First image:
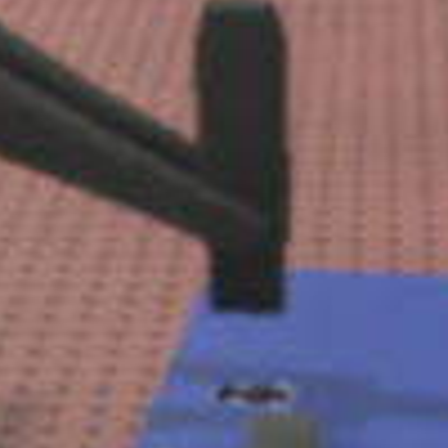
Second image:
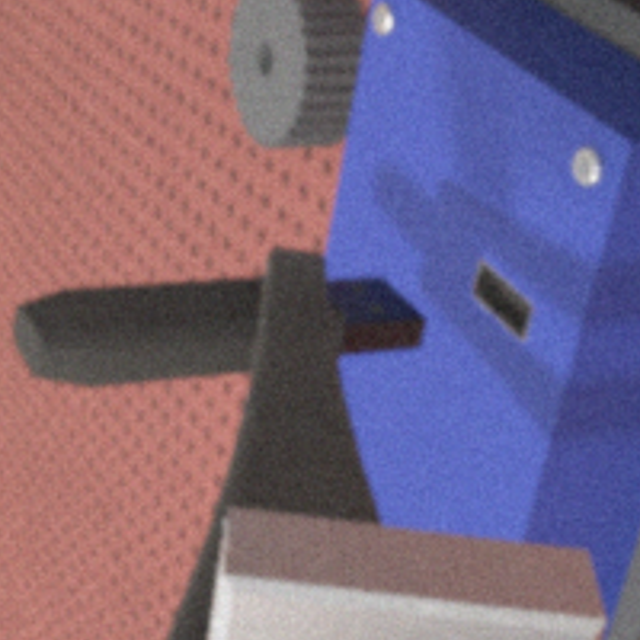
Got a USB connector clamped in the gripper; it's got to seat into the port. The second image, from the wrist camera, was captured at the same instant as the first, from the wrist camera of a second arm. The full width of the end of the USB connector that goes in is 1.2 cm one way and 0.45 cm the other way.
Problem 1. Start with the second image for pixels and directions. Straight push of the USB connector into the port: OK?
Yes. It's lined up and straight, so slide it straight in.
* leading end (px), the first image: (248,309)
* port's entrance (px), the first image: (252,395)
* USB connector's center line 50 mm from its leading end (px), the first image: (238,3)
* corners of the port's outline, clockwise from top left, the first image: (217,385), (292,389), (287,404), (212,400)
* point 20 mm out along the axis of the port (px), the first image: (249,285)
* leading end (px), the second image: (401,311)
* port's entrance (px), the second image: (502,300)
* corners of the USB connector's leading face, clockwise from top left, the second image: (382,274), (428,318), (421,349), (376,305)
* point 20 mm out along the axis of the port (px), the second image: (372,313)
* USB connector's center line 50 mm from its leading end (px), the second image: (28,341)
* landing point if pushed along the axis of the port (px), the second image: (503,301)
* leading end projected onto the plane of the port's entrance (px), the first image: (250,394)
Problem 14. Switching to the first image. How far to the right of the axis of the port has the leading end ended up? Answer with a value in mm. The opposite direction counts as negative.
0
